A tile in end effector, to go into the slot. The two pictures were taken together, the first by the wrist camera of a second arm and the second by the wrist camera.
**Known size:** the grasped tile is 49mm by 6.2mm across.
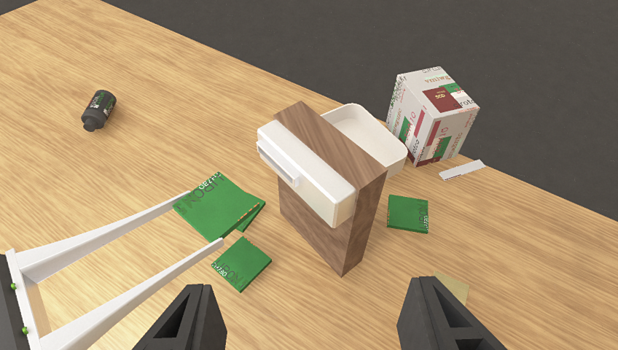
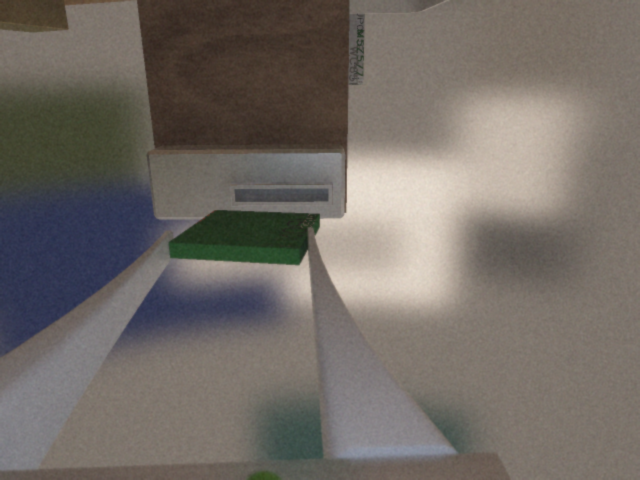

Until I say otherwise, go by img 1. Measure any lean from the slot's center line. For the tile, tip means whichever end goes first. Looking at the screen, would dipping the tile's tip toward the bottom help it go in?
Yes
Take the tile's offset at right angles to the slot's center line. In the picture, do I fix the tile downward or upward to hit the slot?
Fix it upward in the picture.
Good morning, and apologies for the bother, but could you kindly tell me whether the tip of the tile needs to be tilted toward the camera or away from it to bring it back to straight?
Toward
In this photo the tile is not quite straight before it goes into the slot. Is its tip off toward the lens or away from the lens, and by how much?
Away from the lens, 5°
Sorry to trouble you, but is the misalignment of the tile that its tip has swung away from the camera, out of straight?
Yes
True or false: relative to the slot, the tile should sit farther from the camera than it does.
True
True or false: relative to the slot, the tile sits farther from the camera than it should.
False
